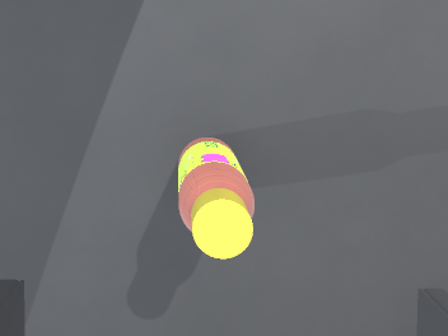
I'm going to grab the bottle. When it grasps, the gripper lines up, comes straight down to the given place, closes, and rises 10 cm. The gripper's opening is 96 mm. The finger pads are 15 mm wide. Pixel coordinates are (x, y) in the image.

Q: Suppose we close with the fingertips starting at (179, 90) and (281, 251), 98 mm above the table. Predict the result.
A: A finger catches its edge, and pushes it aside.
